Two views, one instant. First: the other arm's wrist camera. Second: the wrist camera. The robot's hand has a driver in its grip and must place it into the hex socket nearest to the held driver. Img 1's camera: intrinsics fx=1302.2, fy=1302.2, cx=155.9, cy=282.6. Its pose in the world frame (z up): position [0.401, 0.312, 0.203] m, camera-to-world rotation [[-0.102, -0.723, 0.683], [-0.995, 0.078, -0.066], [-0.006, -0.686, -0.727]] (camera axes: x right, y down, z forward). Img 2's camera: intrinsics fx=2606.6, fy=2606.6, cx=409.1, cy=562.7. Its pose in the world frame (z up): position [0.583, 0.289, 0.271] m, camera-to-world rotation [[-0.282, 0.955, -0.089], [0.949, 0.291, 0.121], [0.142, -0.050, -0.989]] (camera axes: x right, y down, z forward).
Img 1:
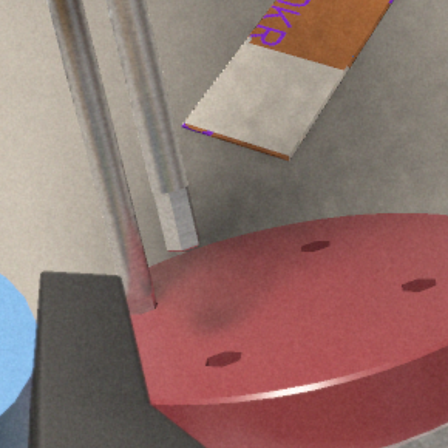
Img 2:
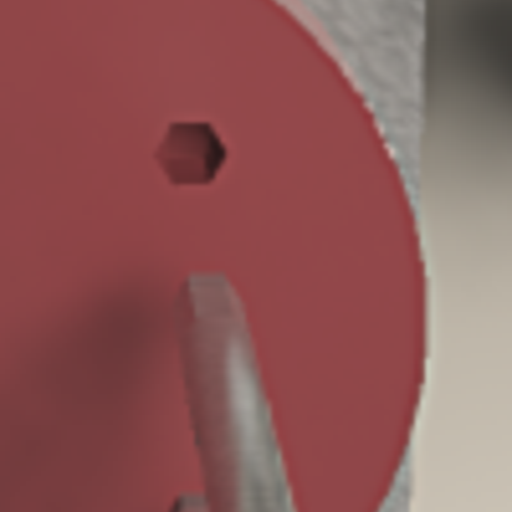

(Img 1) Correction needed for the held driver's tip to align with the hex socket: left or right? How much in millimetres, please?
2.0 mm right

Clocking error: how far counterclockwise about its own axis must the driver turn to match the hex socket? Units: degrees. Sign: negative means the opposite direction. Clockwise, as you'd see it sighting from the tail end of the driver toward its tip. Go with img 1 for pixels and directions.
-1

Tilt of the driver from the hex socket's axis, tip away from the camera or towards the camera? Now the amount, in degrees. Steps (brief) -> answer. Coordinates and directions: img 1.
If it were straight, the driver would be seen about 74° from end-on
It's seen about 74° from end-on
Its tail end leans 74 - 74 = 0°
Answer: 0°

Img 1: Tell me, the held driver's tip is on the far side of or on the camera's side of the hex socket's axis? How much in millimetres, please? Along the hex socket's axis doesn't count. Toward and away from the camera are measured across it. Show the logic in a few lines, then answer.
Img 1: tip at (184, 246), hex socket at (223, 359)
Img 2: tip at (205, 301), hex socket at (191, 154)
Let g be the gap along the axis, d the offset away from img 1's camera, and s the offset to the right in img 1
s ≈ -2.0 mm
In img 1 it looks 19.0 mm out along the axis: 0.93 g + 0.37 d = 19.0
In img 2 it looks 12.1 mm out along the axis: 0.34 g + 0.8 d - 0.49 s = 12.1
Solving: g = 17.9 mm, d = 6.3 mm
Answer: 6.3 mm to the far side

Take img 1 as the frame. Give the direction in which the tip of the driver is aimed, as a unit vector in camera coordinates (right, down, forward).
[0.23, 0.93, 0.30]

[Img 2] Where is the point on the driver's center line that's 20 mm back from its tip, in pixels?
(227, 401)

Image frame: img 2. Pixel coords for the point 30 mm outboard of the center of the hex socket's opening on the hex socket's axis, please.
(220, 283)

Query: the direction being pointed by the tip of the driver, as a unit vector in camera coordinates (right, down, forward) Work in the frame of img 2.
[-0.15, -0.47, 0.87]

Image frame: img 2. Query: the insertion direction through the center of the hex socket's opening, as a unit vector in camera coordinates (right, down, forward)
[-0.15, -0.47, 0.87]

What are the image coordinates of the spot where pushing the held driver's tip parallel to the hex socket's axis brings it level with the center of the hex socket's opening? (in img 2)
(189, 224)

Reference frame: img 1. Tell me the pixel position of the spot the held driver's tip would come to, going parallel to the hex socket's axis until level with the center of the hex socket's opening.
(208, 348)
